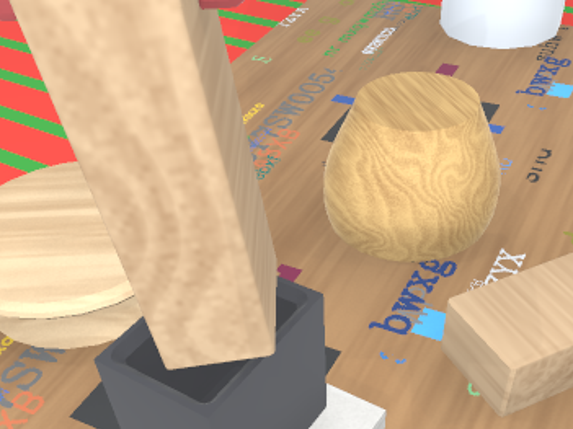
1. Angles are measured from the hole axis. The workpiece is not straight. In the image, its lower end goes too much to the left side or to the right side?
right
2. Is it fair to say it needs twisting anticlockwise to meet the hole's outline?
No
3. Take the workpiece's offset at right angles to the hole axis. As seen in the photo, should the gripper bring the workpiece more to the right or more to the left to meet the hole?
It should bring it more to the left.
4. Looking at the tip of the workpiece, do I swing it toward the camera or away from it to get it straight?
Away
